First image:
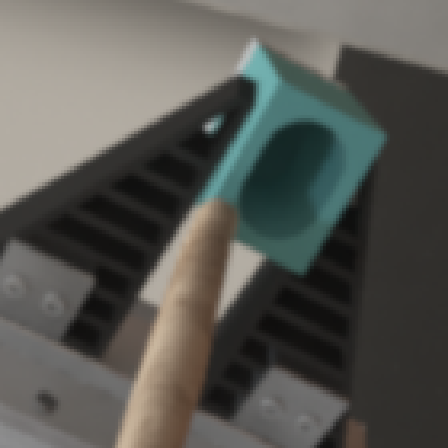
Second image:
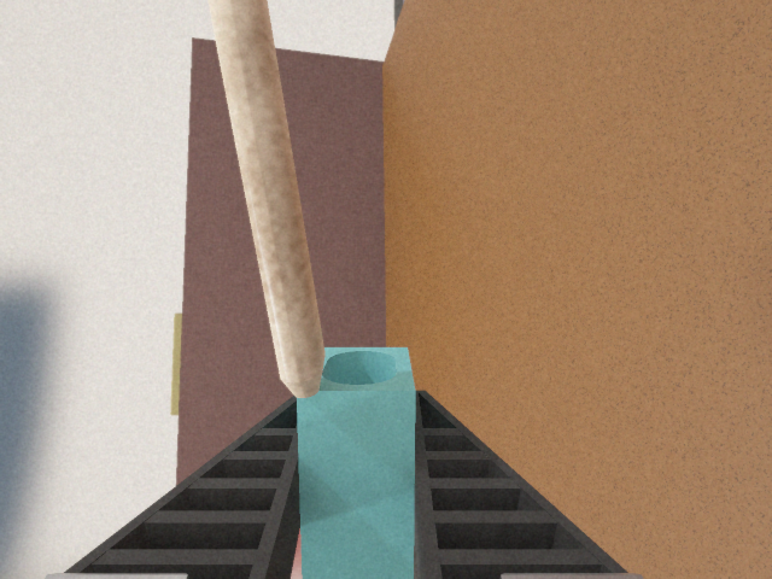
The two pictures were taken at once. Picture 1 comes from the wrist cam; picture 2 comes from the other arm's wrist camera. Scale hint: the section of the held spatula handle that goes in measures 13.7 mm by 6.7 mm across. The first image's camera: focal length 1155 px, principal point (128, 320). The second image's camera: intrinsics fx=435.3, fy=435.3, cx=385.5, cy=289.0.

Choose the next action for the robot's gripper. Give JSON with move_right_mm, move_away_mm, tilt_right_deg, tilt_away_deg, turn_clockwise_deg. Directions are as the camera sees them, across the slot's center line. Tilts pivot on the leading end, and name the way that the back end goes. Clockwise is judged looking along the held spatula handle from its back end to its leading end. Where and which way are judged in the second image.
{"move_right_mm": 9.6, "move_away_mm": 12.1, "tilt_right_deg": 8, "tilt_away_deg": 5, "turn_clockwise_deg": 4}
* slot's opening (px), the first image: (291, 181)
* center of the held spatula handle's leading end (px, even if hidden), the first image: (210, 228)
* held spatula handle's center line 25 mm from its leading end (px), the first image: (194, 285)
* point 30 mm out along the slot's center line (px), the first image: (318, 239)
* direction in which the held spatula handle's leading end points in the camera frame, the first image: [0.16, -0.41, 0.90]
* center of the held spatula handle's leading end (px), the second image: (307, 386)
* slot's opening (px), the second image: (360, 365)
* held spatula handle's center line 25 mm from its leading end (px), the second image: (281, 239)
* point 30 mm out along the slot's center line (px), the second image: (359, 212)
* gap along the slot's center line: 1 mm
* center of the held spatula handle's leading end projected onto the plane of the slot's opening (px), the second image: (308, 390)
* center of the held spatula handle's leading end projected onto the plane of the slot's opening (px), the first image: (210, 227)
